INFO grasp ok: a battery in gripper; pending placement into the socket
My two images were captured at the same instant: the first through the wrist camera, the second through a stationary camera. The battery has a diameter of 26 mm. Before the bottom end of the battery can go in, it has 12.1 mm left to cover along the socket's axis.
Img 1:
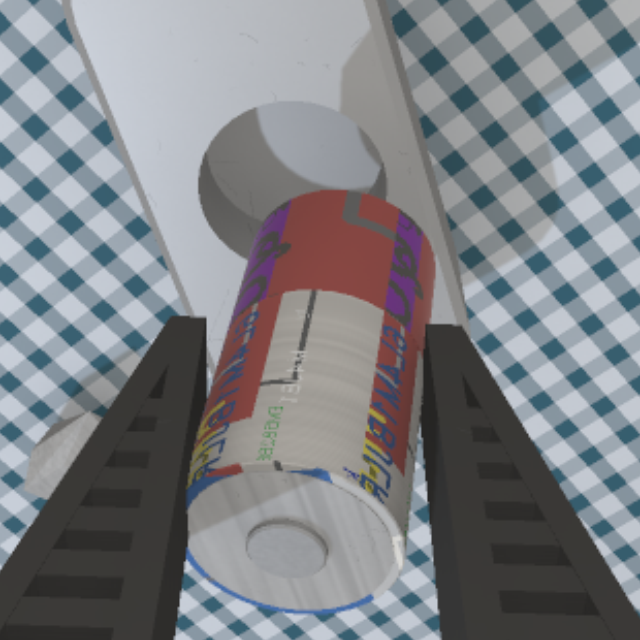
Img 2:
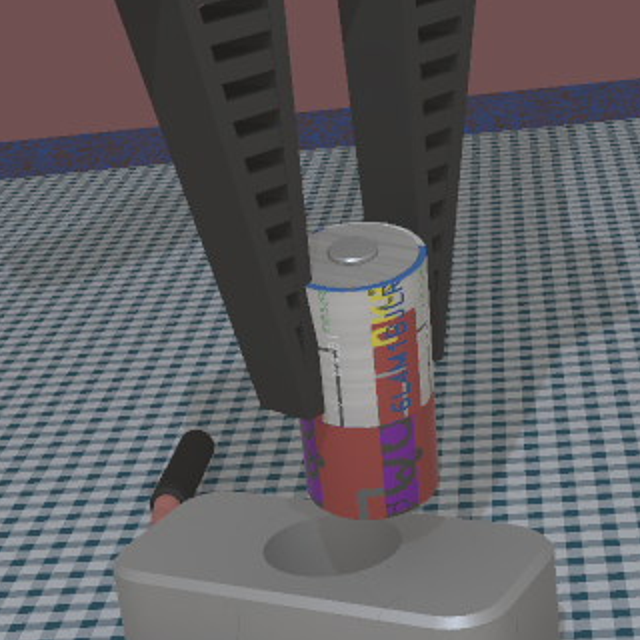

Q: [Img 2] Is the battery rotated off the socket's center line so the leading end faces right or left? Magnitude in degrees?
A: Left, 1°
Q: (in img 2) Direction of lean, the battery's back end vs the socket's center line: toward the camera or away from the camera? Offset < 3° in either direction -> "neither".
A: Toward
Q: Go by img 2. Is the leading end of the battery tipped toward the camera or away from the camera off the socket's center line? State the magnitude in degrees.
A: Away, 12°
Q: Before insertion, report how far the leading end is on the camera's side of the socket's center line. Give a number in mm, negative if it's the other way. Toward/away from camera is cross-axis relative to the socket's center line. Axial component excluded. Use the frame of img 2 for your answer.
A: -1.0
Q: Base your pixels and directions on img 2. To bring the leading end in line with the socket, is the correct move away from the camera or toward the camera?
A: Toward
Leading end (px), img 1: (343, 263)
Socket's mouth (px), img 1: (292, 189)
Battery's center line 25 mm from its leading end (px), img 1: (318, 387)
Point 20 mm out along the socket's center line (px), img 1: (288, 255)
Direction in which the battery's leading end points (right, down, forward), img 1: [0.16, -0.62, 0.77]
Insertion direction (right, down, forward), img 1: [0.03, -0.50, 0.87]
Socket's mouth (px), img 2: (332, 544)
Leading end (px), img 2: (372, 481)
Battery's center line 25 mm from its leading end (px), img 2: (363, 373)
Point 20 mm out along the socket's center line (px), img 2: (321, 452)
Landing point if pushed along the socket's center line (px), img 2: (378, 537)
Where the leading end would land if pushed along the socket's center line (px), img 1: (342, 223)
